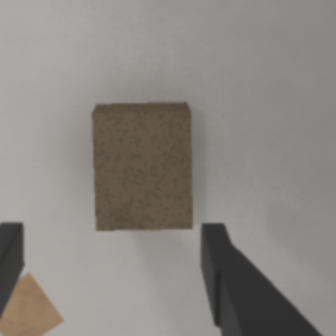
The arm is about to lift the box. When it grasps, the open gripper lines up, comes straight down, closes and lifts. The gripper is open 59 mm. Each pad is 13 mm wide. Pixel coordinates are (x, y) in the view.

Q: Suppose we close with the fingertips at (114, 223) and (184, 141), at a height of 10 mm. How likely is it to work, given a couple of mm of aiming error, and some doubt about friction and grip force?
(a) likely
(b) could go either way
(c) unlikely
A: c
